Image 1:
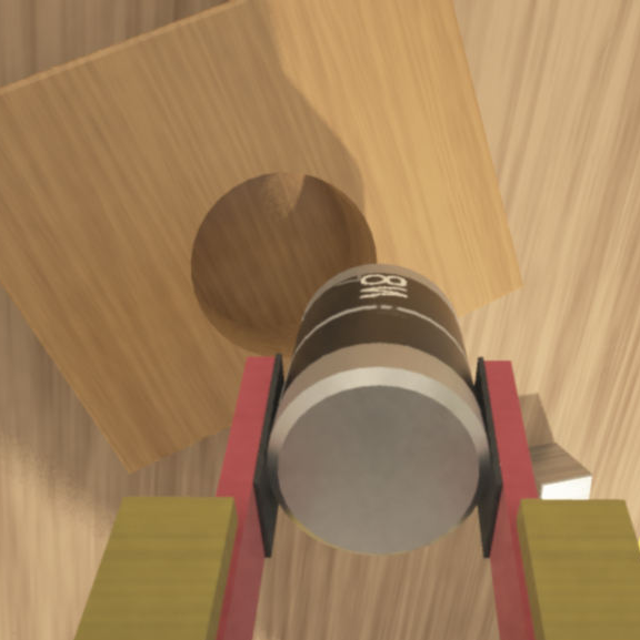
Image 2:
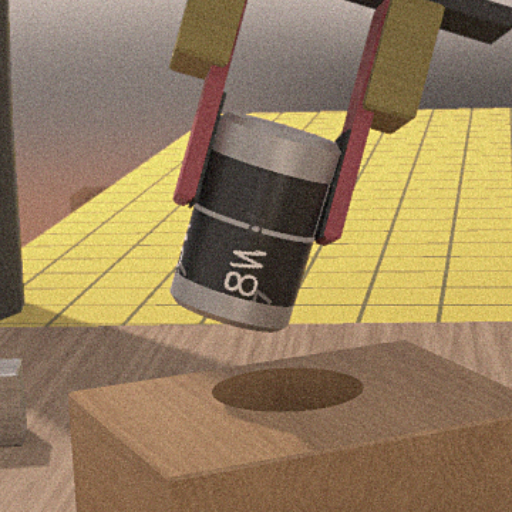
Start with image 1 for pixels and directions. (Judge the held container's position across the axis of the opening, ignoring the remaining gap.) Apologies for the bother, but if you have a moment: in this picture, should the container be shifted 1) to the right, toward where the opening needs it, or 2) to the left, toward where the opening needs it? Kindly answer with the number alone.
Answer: 2
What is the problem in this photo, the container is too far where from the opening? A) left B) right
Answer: B
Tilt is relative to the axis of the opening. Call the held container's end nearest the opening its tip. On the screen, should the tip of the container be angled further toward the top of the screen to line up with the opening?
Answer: No
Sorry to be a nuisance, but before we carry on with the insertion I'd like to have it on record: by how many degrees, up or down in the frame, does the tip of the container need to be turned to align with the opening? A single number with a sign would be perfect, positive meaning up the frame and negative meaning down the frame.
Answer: -2°
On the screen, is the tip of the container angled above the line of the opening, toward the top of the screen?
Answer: Yes
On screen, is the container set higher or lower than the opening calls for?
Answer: lower
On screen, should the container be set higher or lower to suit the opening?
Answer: higher
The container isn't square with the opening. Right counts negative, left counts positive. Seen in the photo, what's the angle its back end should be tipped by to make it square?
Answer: -19°
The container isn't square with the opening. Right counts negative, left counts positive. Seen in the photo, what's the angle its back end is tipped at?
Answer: 19°
